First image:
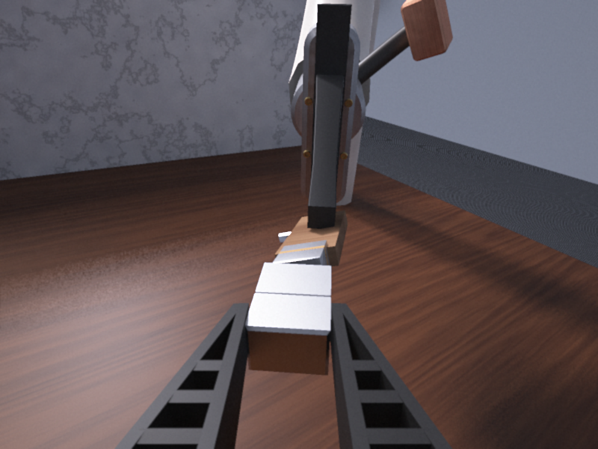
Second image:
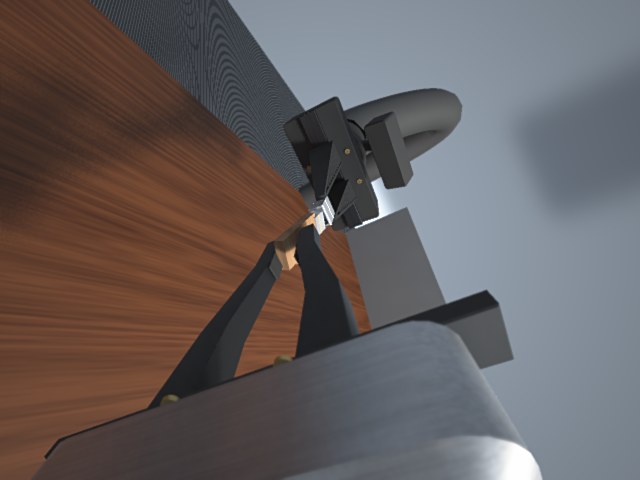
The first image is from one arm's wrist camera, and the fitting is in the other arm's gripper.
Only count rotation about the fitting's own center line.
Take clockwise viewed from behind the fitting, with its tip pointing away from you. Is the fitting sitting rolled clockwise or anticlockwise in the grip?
Clockwise
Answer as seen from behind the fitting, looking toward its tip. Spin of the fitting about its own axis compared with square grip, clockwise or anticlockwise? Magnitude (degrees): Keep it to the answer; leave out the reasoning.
17 deg clockwise
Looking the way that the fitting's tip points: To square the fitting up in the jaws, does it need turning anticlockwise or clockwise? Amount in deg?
17 deg anticlockwise
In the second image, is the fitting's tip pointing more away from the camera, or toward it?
Away
